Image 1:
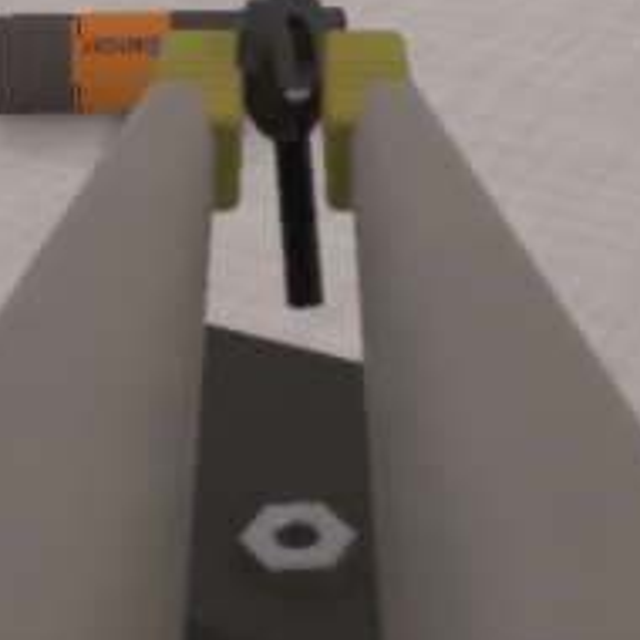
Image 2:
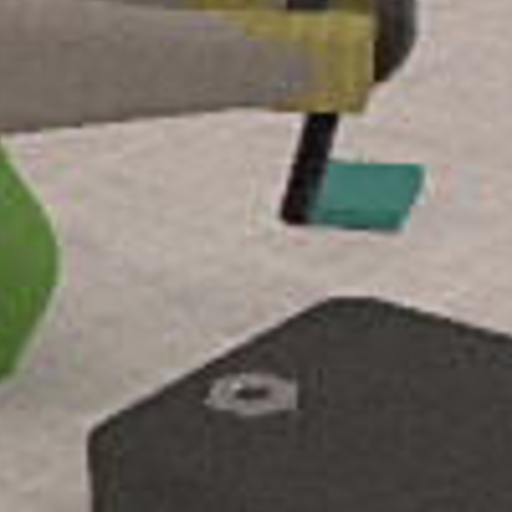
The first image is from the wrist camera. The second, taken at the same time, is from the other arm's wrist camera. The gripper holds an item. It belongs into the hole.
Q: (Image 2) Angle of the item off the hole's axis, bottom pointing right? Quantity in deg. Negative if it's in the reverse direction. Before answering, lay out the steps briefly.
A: Bottom at (293, 220)
20 mm back along its center line: (340, 53)
If it were straight, that would be at (292, 49)
The difference has a component of 48.8 px right
At about 9.26 px/mm, that's 48.8 / 9.26 = 5.3 mm
Its upper end leans asin(5.3 / 20) = 15° that way, so its bottom points left
Final answer: -15

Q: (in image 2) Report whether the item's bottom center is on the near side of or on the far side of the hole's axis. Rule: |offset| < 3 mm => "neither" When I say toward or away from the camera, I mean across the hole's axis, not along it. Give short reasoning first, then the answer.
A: Image 2: bottom at (293, 220), hole at (251, 391)
Image 1: bottom at (305, 304), hole at (297, 532)
Let g be the gap along the axis, d the offset away from image 2's camera, and s the offset to the right in image 2
s ≈ 5.0 mm
In image 2 it looks 19.1 mm out along the axis: 0.9 g + 0.43 d = 19.1
In image 1 it looks 0.7 mm across the axis (right is positive): -0.98 d - 0.2 s = 0.7
Solving: g = 22.1 mm, d = -1.7 mm
Final answer: neither

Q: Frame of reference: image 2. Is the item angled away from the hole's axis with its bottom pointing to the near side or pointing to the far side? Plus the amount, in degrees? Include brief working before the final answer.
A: If it were straight, the item would be seen about 68° from end-on
It's seen about 71° from end-on
Its upper end leans 71 - 68 = 3° to the far side, so its bottom points to the near side
Final answer: 3 degrees to the near side

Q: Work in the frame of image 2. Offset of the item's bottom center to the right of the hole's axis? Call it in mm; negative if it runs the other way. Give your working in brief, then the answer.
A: Bottom at (293, 220), hole at (251, 391)
Gap along the axis ≈ 22.0 mm
Pushed straight in, it lands at (295, 397)
Its miss has a component of 43.5 px right
Scale that way ≈ 8.63 px/mm
Offset = 43.5 / 8.63 = 5.0 mm
Final answer: 5.0
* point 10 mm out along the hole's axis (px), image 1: (297, 443)
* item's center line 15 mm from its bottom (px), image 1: (292, 151)
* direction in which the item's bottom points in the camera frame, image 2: [-0.21, 0.89, 0.41]
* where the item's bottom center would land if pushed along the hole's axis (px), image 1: (304, 500)

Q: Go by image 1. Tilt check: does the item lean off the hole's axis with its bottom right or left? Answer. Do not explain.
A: right

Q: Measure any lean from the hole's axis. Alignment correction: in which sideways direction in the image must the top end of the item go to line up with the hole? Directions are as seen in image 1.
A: Right
